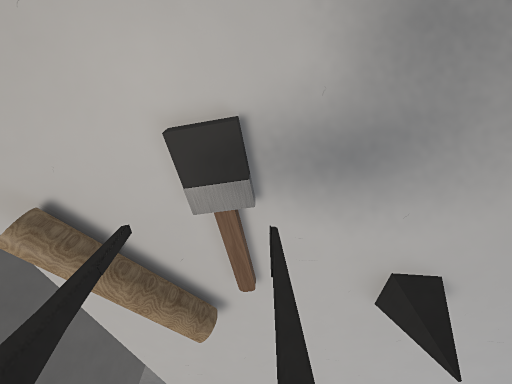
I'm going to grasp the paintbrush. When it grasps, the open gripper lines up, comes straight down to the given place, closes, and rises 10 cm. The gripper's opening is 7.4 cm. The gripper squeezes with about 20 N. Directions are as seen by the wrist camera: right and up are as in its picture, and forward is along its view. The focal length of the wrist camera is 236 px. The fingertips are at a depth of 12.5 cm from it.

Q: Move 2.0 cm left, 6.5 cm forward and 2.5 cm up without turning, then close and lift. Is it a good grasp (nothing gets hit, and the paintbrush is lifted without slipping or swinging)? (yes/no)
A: no
